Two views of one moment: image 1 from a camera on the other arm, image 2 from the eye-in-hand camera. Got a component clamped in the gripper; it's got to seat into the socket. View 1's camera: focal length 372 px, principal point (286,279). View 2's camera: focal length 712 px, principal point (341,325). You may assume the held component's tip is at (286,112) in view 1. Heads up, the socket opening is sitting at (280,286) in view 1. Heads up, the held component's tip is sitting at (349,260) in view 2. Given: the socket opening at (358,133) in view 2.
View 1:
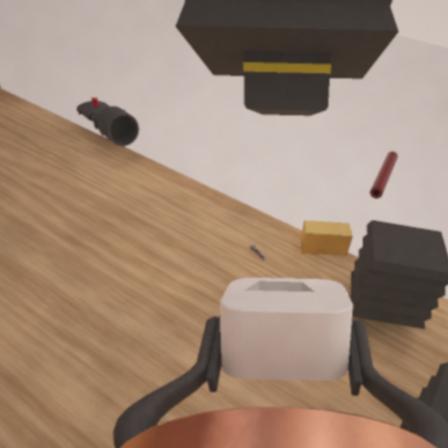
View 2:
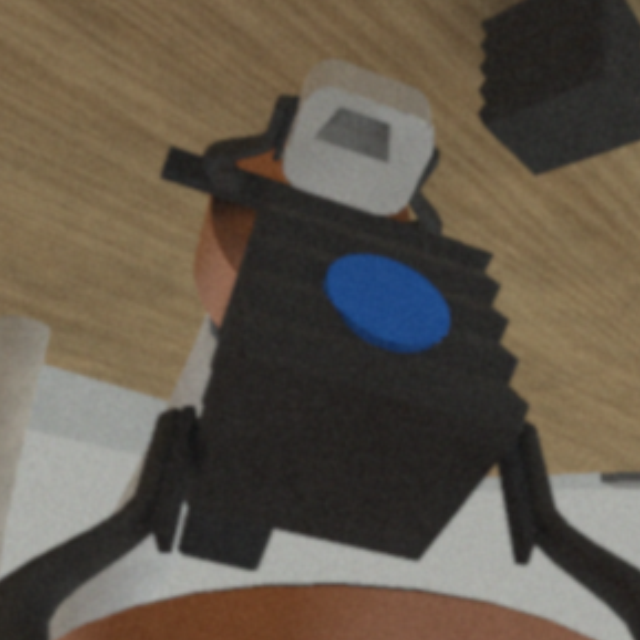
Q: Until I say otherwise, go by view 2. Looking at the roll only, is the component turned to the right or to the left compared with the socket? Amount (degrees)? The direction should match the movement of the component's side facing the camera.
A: 0°
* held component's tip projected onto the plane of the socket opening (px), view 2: (352,155)
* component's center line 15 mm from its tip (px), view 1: (287,50)
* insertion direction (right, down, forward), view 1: [-0.02, 0.96, 0.27]
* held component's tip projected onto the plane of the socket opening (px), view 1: (282,292)
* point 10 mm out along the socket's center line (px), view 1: (280,256)
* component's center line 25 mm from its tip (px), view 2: (347,333)
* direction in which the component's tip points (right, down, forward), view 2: [0.03, -0.64, 0.76]
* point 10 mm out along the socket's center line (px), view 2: (358,150)
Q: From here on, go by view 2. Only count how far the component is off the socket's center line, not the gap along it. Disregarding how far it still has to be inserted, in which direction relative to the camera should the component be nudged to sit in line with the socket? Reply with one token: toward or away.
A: toward
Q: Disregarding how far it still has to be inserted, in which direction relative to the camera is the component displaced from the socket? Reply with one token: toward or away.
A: away
